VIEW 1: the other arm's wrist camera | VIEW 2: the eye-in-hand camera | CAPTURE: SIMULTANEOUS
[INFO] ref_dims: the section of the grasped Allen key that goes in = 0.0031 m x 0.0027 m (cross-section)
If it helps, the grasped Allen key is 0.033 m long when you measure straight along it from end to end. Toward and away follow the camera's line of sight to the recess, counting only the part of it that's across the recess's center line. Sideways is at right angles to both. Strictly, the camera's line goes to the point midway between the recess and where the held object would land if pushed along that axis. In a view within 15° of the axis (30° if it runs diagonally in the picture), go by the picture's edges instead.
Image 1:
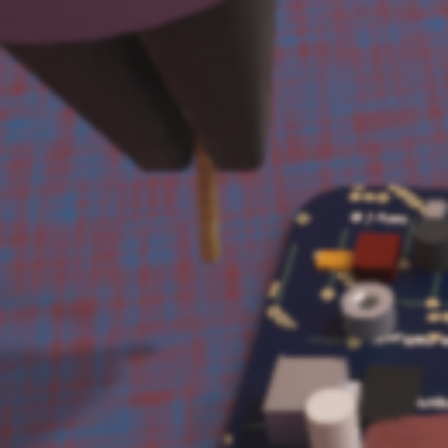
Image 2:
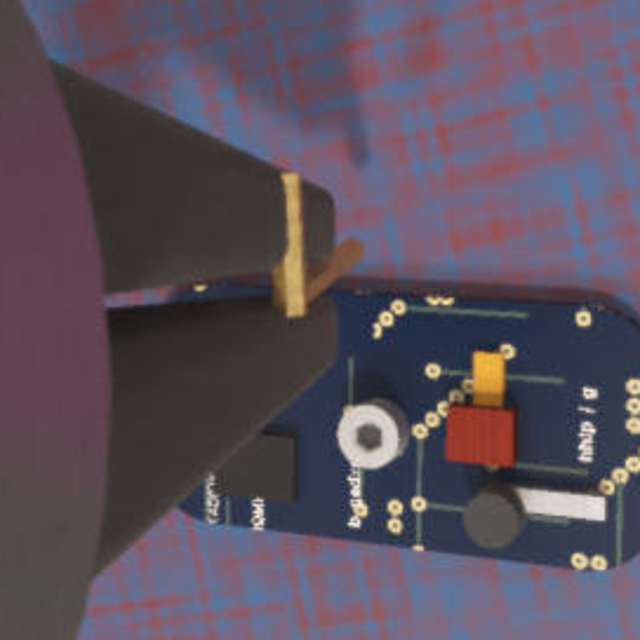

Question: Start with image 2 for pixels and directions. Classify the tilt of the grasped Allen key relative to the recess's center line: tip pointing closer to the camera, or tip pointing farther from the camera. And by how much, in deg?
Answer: Farther, 6°

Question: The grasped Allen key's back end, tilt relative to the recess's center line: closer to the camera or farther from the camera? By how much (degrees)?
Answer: Closer, 6°

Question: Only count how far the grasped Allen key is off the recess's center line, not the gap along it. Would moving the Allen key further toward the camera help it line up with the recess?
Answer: No

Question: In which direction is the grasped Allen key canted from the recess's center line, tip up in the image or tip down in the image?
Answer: Up

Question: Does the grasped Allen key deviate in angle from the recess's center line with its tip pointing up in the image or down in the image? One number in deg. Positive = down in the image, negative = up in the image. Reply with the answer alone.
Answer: -7

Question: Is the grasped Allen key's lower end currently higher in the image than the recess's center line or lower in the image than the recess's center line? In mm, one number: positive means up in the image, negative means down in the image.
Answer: 20.5

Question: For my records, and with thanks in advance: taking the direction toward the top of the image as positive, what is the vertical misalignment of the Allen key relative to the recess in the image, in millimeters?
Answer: +20.5 mm
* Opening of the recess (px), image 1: (367, 300)
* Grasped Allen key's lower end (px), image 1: (210, 258)
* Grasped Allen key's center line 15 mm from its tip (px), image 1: (206, 169)
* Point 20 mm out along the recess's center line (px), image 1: (353, 193)
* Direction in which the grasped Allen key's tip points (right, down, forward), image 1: [-0.04, 0.90, 0.43]
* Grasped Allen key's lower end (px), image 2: (352, 249)
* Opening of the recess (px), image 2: (367, 436)
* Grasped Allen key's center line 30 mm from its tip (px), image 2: (294, 293)
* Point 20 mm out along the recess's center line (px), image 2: (308, 472)
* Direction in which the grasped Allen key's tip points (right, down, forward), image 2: [0.24, -0.07, 0.97]
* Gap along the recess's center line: 7.1 mm
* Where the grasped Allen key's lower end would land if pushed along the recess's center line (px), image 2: (371, 245)
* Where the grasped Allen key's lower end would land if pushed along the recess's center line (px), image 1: (216, 295)

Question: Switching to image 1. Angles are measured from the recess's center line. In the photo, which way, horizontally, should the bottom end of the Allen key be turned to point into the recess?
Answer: Right
